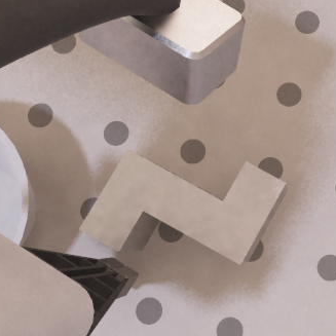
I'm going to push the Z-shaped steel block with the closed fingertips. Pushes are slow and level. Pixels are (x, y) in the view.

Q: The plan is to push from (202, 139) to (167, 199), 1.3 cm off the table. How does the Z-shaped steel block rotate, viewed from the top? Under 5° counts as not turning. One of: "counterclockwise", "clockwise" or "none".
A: counterclockwise
